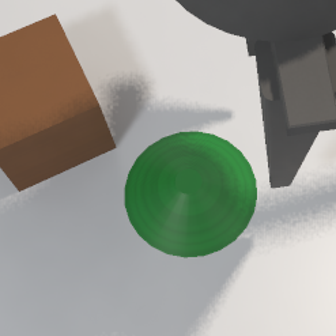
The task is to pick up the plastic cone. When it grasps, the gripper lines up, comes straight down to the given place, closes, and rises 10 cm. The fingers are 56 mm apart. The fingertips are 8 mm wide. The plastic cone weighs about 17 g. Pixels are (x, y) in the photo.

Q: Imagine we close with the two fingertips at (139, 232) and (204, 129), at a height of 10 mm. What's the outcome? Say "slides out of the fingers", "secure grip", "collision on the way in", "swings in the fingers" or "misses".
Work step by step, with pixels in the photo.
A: Way in: clear.
The fingers overlap it by 5 mm from their tips.
They meet a corner or a slope.
That's too steep for friction to hold.
Answer: slides out of the fingers
